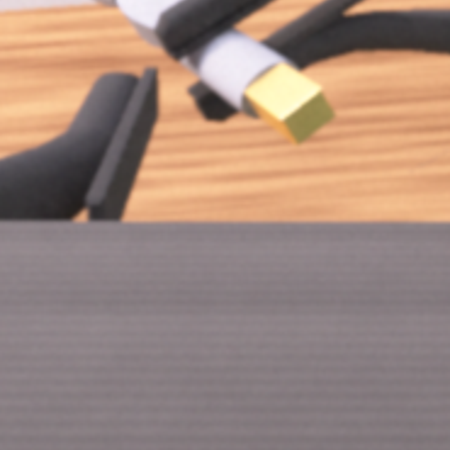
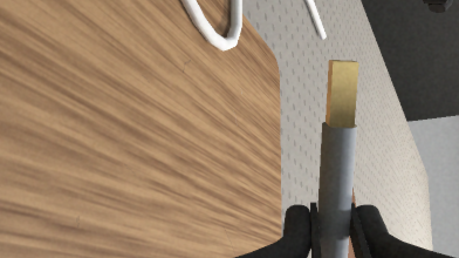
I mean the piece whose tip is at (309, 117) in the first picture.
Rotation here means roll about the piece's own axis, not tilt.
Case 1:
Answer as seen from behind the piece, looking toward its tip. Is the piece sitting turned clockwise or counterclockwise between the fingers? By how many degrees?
clockwise, 4°
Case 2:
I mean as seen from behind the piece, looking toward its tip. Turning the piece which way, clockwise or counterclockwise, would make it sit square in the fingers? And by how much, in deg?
counterclockwise, 4°
